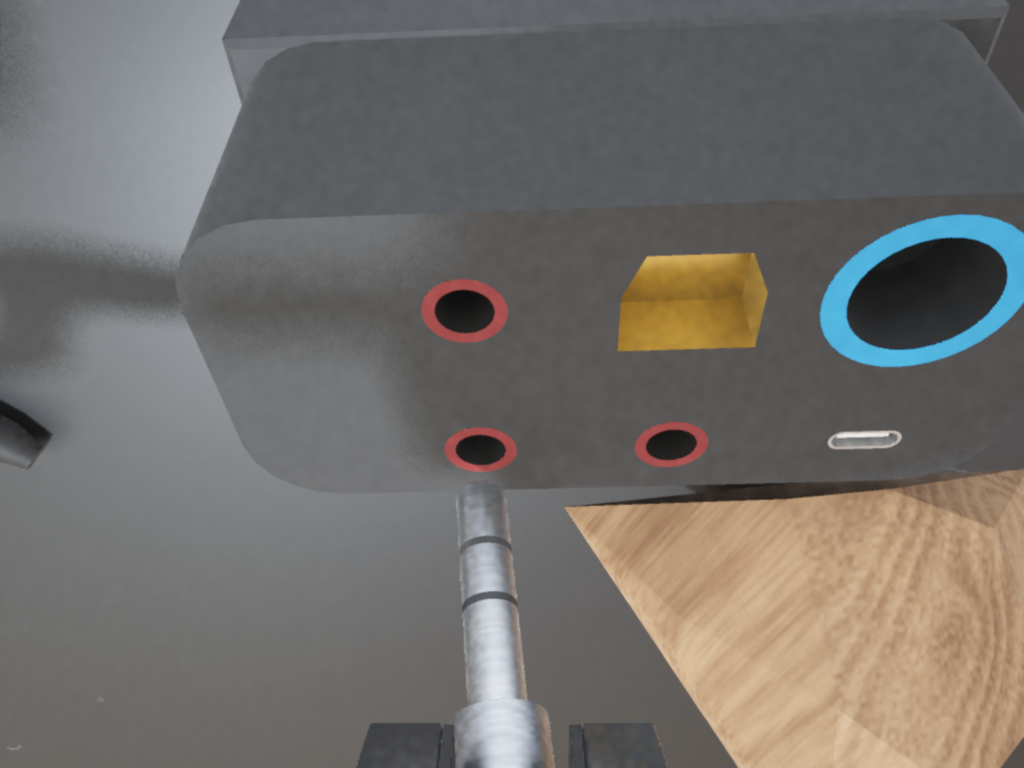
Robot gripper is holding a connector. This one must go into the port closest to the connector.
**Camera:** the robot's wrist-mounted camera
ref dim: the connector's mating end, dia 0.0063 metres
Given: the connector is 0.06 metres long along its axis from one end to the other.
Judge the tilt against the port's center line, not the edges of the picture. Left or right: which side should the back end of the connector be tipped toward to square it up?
Left

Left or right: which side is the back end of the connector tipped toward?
Right

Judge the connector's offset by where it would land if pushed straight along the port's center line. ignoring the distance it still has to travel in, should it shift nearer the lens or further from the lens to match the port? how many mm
nearer the lens, 1 mm

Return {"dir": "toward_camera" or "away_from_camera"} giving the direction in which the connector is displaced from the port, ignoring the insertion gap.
{"dir": "away_from_camera"}

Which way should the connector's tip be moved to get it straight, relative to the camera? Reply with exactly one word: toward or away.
toward
